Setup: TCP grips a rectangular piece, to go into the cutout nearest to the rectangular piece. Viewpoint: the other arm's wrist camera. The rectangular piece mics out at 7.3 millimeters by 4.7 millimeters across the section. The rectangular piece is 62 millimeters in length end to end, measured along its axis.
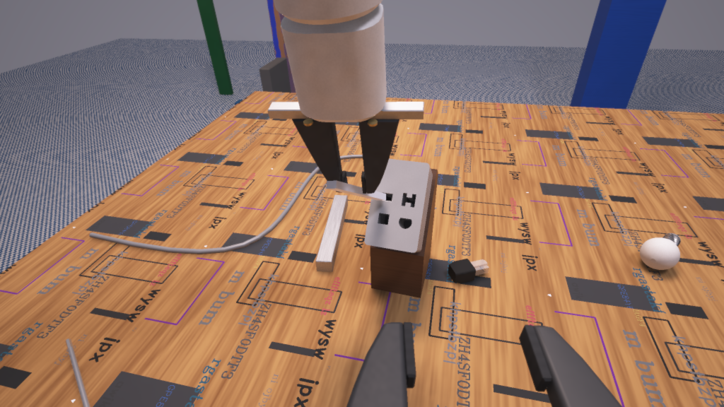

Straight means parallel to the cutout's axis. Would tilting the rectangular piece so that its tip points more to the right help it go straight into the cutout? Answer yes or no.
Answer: no

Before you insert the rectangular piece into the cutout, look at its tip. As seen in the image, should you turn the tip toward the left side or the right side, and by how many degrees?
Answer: The left side, 17.8 degrees

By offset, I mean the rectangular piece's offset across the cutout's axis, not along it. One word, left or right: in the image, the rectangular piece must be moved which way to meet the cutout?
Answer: right

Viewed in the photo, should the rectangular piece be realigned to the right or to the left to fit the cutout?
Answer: Right
